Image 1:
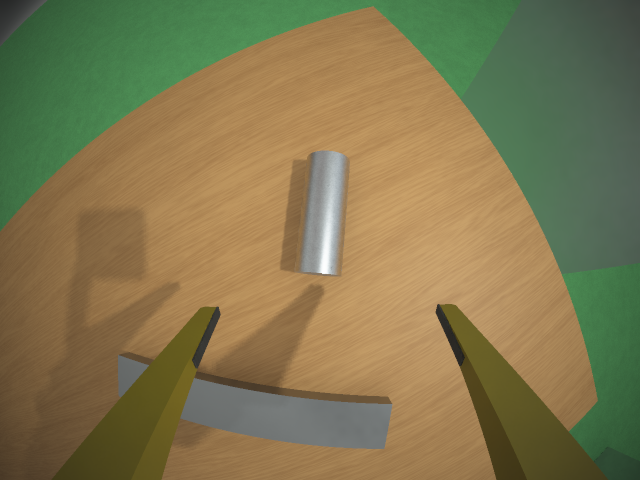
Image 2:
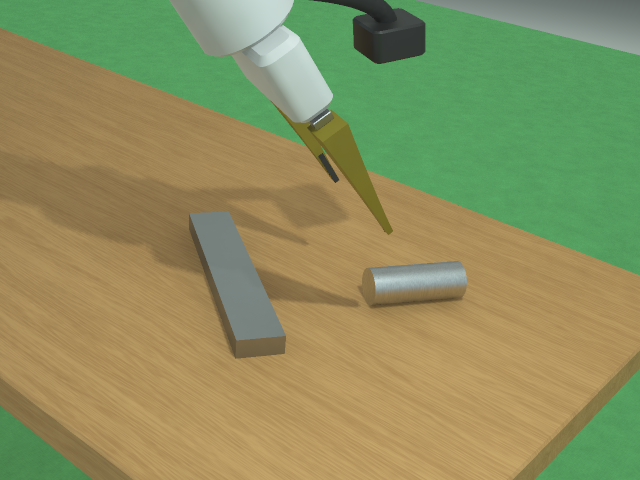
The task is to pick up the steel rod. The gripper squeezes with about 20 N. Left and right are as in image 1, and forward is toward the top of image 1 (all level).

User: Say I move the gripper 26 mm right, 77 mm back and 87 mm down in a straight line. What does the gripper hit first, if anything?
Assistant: The solid steel bar
